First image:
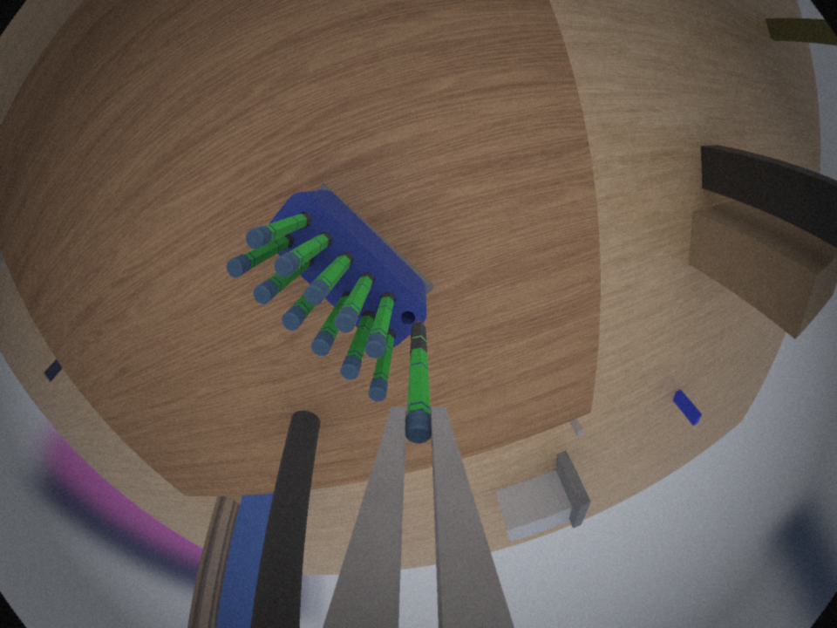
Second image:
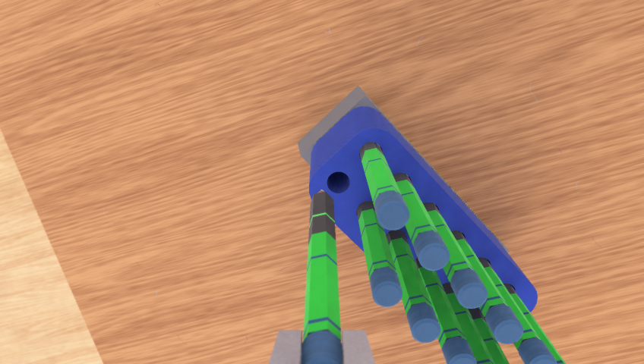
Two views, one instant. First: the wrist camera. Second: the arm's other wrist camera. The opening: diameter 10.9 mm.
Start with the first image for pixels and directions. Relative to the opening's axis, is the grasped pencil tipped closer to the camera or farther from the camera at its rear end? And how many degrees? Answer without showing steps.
closer, 2°
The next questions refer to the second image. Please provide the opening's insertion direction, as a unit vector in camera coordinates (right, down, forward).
[0.00, -0.33, 0.94]
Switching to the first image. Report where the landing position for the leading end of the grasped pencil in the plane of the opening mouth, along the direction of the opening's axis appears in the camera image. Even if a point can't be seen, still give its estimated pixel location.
[418, 316]
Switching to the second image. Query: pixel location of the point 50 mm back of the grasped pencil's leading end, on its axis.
[321, 243]
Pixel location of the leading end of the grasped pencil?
[321, 190]
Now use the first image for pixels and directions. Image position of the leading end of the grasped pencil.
[418, 321]
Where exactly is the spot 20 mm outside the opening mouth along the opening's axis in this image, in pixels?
[406, 329]
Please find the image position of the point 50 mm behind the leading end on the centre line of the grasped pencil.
[418, 355]
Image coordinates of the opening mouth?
[407, 317]
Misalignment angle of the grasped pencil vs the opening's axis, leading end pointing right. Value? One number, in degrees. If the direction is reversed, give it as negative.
0
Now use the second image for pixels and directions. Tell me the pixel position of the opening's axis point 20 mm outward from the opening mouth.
[340, 197]
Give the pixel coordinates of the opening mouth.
[338, 182]
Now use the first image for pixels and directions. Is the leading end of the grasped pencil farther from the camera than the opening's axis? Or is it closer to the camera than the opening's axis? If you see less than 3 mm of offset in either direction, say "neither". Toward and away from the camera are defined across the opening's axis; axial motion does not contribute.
neither
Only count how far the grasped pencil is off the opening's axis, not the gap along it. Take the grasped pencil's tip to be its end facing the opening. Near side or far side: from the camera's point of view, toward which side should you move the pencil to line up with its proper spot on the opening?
Far side
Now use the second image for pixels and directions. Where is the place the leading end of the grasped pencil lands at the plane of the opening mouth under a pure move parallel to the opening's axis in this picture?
[321, 184]
